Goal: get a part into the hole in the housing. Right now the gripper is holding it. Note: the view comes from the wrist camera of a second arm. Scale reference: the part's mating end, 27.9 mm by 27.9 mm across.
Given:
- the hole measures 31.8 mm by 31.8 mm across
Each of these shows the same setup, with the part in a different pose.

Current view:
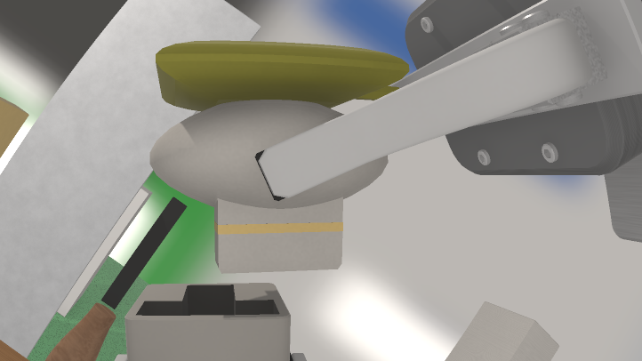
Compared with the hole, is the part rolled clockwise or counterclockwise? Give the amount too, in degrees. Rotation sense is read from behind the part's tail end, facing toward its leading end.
5° counterclockwise

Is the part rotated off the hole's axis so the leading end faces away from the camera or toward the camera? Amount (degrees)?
1° away

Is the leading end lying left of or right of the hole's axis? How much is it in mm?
15.2 mm right
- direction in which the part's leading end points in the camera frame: [0.01, 0.99, 0.14]

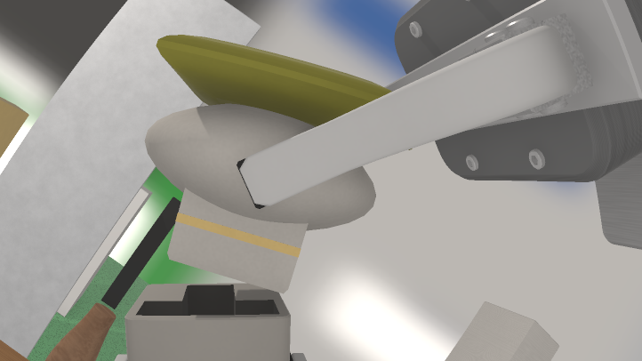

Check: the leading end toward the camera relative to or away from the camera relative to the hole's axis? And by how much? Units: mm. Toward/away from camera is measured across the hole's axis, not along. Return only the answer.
0.1 mm away

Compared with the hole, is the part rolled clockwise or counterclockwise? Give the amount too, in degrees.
7° clockwise

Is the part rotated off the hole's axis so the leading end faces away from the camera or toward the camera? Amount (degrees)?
1° away

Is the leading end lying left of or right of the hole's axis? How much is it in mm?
5.7 mm right
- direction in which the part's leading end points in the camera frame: [-0.27, 0.95, 0.12]

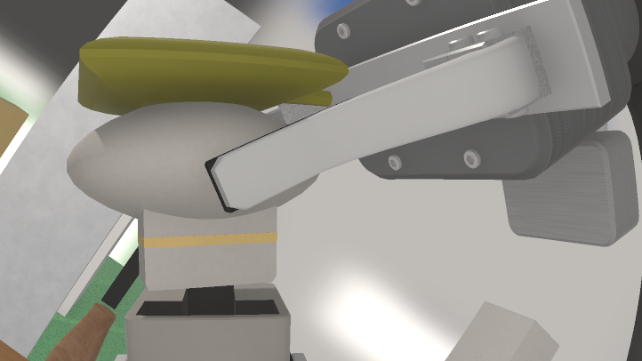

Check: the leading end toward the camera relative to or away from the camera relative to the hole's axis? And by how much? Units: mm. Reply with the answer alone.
7.9 mm toward

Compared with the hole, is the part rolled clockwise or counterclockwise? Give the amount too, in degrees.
17° counterclockwise

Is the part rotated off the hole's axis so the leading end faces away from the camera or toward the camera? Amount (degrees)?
0°

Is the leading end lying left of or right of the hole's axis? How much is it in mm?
2.8 mm left
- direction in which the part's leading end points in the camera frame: [0.01, 0.99, 0.12]

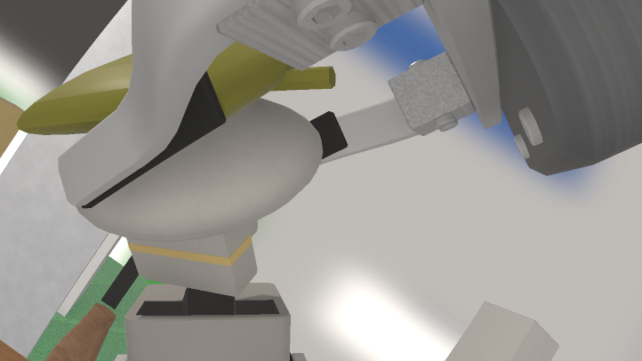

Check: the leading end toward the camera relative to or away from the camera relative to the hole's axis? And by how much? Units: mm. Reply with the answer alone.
0.0 mm

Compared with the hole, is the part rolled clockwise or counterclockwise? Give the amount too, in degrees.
33° clockwise

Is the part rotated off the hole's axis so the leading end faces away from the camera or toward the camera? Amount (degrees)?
23° away

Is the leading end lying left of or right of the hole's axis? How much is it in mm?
2.2 mm right
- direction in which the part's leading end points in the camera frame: [0.21, 0.85, 0.48]
